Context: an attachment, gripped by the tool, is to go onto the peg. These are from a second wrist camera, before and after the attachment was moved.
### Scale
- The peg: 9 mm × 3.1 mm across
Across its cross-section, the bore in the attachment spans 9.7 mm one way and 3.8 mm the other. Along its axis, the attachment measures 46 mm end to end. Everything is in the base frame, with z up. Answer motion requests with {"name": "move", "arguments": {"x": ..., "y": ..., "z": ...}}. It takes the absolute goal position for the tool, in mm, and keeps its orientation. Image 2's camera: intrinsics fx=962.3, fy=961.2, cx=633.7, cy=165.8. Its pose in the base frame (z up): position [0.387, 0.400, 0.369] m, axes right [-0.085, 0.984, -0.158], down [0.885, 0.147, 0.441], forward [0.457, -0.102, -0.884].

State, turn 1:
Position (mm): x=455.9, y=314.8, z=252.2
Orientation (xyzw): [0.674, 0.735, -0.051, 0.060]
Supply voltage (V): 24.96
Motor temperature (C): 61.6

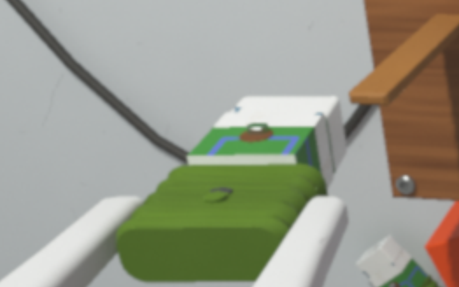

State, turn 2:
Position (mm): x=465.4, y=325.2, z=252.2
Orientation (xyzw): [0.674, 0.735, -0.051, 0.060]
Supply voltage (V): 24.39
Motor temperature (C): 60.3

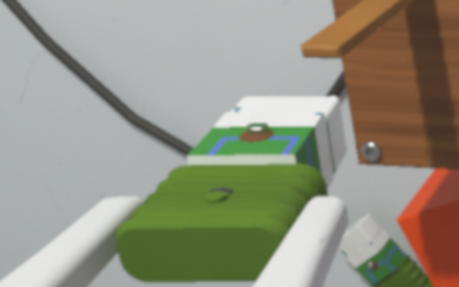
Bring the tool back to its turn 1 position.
{"name": "move", "arguments": {"x": 455.9, "y": 314.8, "z": 252.2}}
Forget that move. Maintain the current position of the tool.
{"name": "move", "arguments": {"x": 465.4, "y": 325.2, "z": 252.2}}
